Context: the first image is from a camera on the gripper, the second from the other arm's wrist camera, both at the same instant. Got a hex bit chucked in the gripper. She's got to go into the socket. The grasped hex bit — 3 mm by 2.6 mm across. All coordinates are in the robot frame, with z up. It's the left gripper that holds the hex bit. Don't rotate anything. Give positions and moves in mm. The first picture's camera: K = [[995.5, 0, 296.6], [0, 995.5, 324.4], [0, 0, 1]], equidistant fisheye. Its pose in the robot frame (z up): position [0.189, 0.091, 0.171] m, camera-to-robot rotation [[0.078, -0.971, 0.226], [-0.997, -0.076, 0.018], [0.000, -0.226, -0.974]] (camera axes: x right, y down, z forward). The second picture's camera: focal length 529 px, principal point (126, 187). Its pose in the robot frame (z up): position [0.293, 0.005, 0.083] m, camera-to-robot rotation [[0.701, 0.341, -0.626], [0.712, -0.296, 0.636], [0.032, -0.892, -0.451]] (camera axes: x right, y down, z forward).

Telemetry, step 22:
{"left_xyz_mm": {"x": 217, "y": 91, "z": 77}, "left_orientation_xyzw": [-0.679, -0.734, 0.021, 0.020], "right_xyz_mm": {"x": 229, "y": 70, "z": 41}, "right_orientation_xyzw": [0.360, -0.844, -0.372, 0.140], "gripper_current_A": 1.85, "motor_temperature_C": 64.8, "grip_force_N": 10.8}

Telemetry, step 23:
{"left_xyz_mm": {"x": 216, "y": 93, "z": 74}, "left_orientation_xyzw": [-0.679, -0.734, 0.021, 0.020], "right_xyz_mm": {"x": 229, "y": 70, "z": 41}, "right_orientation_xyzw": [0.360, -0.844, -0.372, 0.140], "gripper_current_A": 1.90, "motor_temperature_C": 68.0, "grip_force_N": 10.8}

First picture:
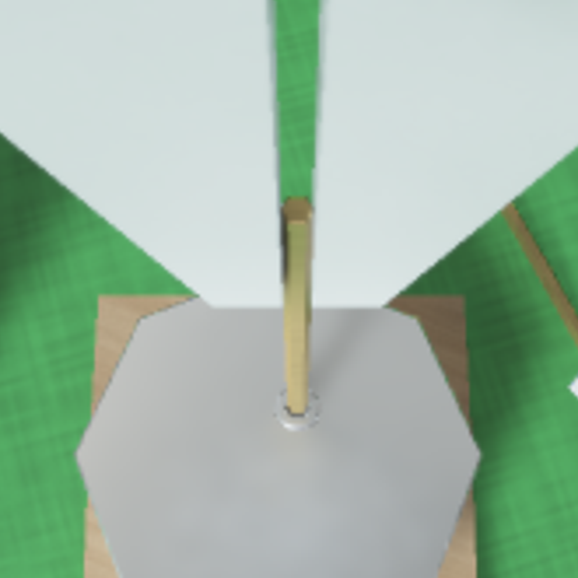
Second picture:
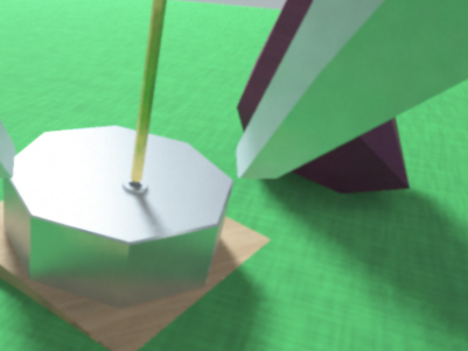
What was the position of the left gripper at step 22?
{"x": 217, "y": 91, "z": 77}

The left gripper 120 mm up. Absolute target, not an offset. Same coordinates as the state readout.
{"x": 216, "y": 93, "z": 194}
